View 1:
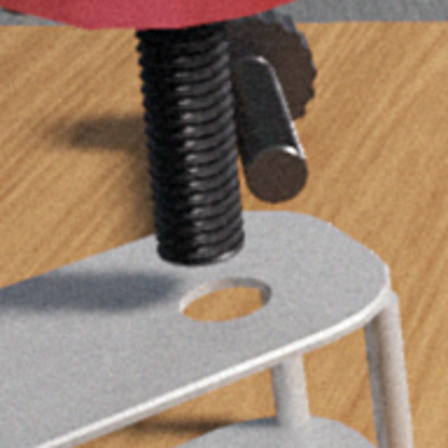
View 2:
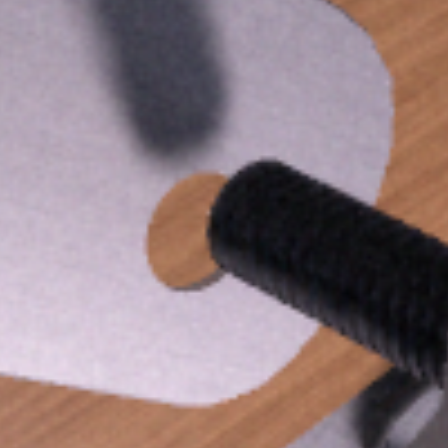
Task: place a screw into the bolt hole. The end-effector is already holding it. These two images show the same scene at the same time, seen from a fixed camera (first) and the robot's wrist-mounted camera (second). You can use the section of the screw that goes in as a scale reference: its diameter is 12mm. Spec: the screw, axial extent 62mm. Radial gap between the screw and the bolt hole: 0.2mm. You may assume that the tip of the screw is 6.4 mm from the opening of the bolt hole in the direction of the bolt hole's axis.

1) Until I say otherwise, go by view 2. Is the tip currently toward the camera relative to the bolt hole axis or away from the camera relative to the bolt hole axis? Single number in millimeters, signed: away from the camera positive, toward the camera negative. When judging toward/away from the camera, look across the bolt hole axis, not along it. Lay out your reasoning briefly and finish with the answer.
View 2: tip at (253, 217), bolt hole at (199, 232)
View 1: tip at (201, 249), bolt hole at (226, 298)
Let g be the gap along the axis, d the offset away from view 2's camera, and s the offset downward in view 2
s ≈ -3.7 mm
In view 2 it looks 3.5 mm out along the axis: 0.7 g + 0.72 d + 0.01 s = 3.5
In view 1 it looks -2.2 mm across the axis (right is positive): 0.96 d + 0.28 s = -2.2
Solving: g = 6.3 mm, d = -1.2 mm
Final answer: -1.2
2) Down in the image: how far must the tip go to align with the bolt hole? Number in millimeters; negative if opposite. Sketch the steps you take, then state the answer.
Tip at (253, 217), bolt hole at (199, 232)
Gap along the axis ≈ 6.4 mm
Pushed straight in, it lands at (208, 194)
Its miss has a component of 37.9 px up in the image
Scale that way ≈ 10.38 px/mm
Offset = 37.9 / 10.38 = 3.7 mm
Final answer: 3.7
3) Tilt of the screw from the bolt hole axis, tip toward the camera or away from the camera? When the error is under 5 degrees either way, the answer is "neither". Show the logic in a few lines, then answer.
If it were straight, the screw would be seen about 46° from end-on
It's seen about 48° from end-on
Its back end leans 48 - 46 = 2° away from the camera, so its tip points toward the camera
Final answer: neither
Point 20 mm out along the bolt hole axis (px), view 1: (206, 164)
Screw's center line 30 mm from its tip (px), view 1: (181, 40)
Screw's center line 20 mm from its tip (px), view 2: (411, 298)
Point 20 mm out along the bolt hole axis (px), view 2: (344, 308)
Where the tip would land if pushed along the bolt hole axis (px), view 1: (207, 291)
